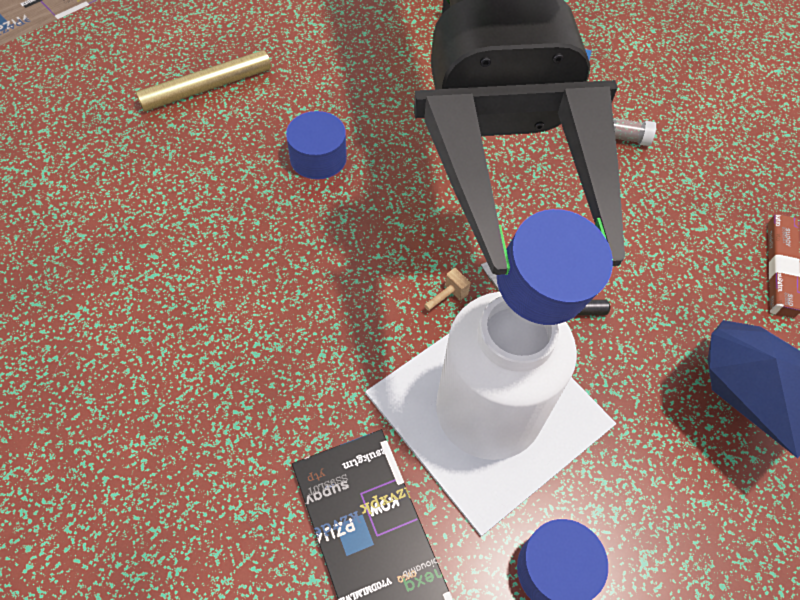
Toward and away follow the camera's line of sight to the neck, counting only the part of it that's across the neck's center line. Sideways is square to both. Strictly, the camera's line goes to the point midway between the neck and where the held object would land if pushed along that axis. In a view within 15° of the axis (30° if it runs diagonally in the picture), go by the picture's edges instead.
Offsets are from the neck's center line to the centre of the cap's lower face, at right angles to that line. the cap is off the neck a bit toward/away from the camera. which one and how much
away, 6 mm

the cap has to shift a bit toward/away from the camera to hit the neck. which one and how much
toward, 6 mm

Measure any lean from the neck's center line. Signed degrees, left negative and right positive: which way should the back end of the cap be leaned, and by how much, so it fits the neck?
-9°

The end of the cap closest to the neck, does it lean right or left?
It leans left.

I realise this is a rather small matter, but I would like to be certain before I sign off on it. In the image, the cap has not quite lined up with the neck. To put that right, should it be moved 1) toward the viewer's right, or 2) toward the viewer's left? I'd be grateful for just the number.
2

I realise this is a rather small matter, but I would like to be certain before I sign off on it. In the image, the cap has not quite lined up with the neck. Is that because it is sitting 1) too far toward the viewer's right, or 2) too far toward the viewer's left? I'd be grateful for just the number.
1

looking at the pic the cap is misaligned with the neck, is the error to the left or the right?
to the right

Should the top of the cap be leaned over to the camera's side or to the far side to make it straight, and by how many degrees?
To the far side, 5 degrees.
